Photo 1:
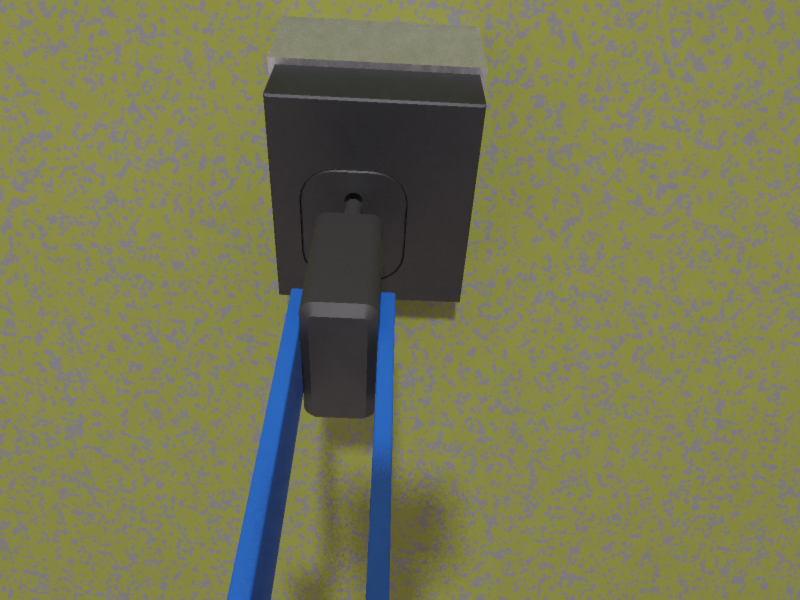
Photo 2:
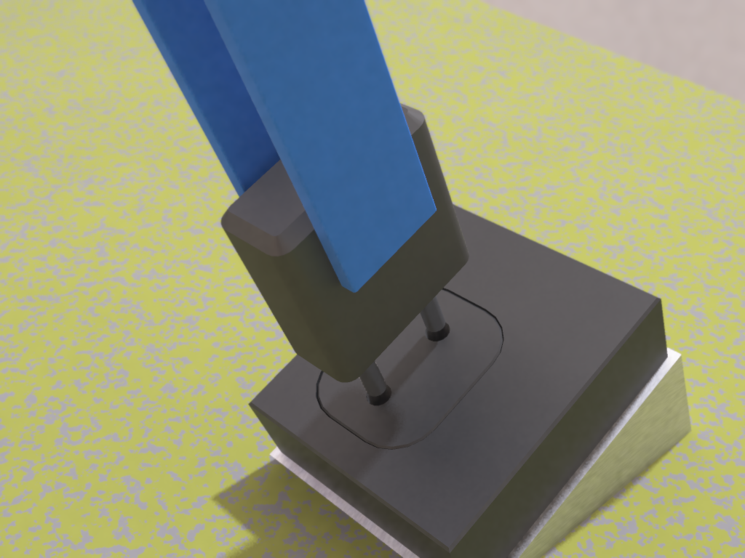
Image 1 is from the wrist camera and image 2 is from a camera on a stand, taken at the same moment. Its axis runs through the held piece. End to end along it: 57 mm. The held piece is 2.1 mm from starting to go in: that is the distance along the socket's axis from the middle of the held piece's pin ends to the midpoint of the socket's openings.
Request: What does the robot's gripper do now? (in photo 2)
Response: It's lined up and straight, so push it straight in.
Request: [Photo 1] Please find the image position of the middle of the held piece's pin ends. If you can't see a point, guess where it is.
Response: (353, 232)
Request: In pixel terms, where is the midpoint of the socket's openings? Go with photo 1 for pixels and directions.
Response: (353, 228)
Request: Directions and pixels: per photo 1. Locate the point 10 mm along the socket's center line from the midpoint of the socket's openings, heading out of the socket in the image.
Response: (351, 247)
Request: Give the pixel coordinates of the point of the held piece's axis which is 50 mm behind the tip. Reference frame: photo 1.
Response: (340, 348)
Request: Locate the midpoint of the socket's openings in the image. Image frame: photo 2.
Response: (408, 362)
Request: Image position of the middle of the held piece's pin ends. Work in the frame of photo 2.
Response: (406, 356)
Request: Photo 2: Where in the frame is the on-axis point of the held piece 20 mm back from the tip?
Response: (380, 297)
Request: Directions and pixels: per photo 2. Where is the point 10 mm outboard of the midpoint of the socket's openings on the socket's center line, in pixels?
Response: (396, 334)
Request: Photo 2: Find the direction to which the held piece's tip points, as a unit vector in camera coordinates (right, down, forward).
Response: [0.28, 0.63, 0.72]
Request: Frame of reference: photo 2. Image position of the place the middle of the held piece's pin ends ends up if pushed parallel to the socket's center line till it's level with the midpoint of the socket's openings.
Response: (409, 362)
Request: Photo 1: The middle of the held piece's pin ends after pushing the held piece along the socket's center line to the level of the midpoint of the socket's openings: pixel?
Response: (353, 228)
